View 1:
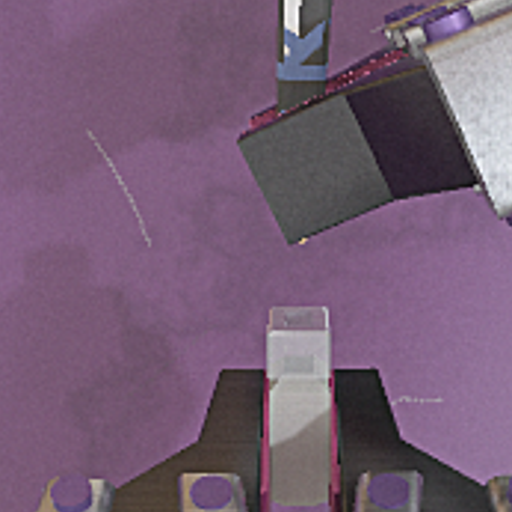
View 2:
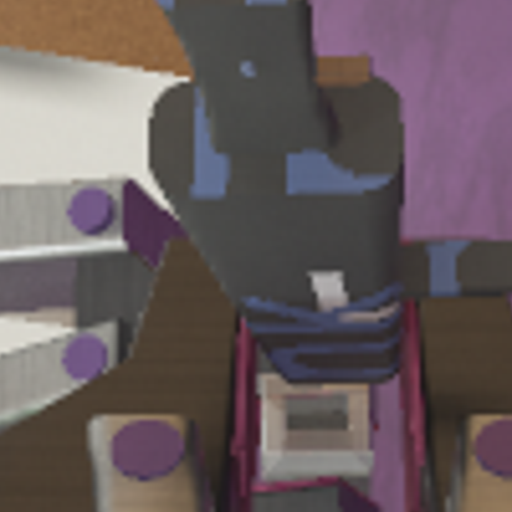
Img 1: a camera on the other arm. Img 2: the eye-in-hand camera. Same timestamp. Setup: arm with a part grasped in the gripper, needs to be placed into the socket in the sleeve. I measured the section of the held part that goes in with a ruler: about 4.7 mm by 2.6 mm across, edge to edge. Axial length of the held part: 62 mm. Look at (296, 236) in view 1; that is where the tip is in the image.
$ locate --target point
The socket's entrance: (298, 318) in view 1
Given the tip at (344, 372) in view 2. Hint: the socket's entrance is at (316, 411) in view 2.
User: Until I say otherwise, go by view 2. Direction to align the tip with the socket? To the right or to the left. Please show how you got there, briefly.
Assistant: Tip at (344, 372), socket at (316, 411)
Gap along the axis ≈ 9.5 mm
Pushed straight in, it lands at (343, 408)
Its miss has a component of 27.2 px to the right
Scale that way ≈ 12.04 px/mm
Offset = 27.2 / 12.04 = 2.3 mm
Final answer: Left
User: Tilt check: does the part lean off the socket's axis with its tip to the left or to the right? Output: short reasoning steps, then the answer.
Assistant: Tip at (344, 372)
50 mm back along its center line: (264, 96)
If it were straight, that would be at (352, 54)
The difference has a component of 87.9 px to the left
At about 20.13 px/mm, that's 87.9 / 20.13 = 4.4 mm
Its back end leans asin(4.4 / 50) = 5° that way, so its tip points to the right
Final answer: Right
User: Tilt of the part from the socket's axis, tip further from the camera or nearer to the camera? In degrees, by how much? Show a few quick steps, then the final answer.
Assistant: If it were straight, the part would be seen about 18° from end-on
It's seen about 16° from end-on
Its back end leans 18 - 16 = 2° nearer to the camera, so its tip points further from the camera
Final answer: Further, 2°
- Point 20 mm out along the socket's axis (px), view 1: (297, 151)
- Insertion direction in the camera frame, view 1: [0.00, 0.93, 0.36]
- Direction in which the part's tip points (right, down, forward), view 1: [-0.04, 0.89, 0.44]
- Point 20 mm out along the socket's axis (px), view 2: (313, 329)
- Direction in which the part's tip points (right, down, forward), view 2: [0.04, 0.37, 0.93]
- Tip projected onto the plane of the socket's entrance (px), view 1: (296, 312)
